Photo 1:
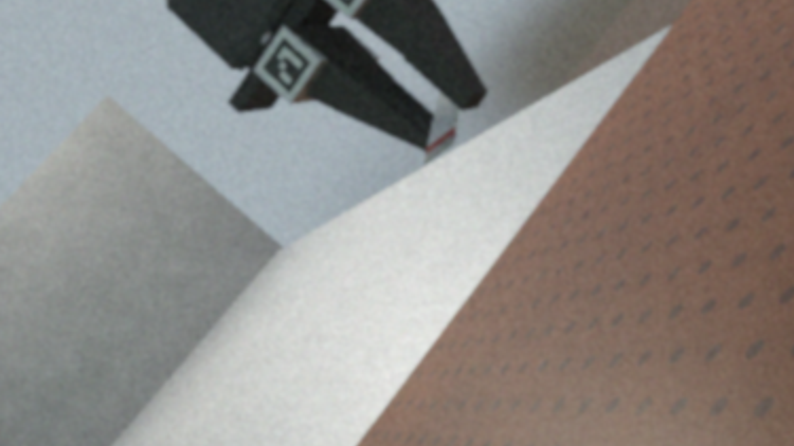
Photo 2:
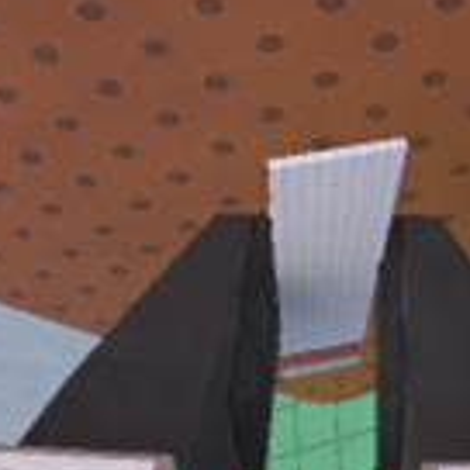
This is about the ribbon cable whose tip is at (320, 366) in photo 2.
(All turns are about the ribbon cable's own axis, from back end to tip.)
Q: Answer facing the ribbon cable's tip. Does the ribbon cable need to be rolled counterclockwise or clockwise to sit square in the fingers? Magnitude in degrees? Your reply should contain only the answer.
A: counterclockwise, 13.6 degrees

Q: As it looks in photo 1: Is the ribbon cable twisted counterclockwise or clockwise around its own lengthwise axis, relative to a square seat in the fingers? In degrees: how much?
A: clockwise, 13.6 degrees

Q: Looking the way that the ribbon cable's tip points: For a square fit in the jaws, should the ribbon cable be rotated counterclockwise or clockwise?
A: clockwise

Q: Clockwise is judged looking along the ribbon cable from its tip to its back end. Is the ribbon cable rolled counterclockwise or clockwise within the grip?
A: clockwise
